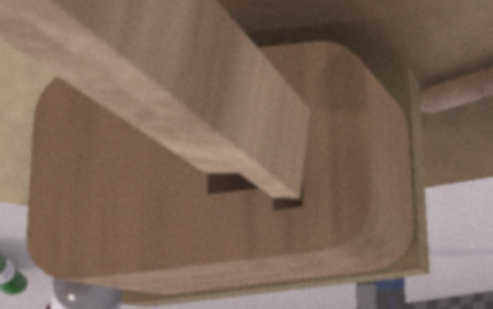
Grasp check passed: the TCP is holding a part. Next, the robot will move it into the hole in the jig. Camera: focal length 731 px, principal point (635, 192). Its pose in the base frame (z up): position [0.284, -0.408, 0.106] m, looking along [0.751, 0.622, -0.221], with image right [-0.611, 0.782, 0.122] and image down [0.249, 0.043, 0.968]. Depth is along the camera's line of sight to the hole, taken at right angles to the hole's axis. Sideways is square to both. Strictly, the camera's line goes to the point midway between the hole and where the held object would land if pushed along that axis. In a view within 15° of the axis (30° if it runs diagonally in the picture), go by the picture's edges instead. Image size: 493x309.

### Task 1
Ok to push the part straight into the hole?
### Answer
Not yet. Swing the part's back end 5 degrees down in the image, pivoting on its tip. Turn it 6 degrees counterclockwise, as seen from its back end. Shift the part 2.6 mm down in the image and 4.0 mm farther from the camera. Then push it straight in.
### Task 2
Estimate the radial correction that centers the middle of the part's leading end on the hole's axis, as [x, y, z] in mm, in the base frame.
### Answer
[2.8, -3.8, -0.2]
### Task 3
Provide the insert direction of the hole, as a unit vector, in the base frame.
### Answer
[0.80, 0.59, 0.00]
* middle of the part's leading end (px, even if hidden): (259, 154)
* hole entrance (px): (254, 167)
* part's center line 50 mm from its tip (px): (102, 24)
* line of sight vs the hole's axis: 30 degrees
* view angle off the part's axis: 29 degrees
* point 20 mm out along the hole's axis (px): (200, 137)
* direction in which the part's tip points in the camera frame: [-0.09, 0.28, 0.96]
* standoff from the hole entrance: 8.2 mm
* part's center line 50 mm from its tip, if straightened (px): (71, 45)
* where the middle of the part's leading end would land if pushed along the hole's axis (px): (278, 165)
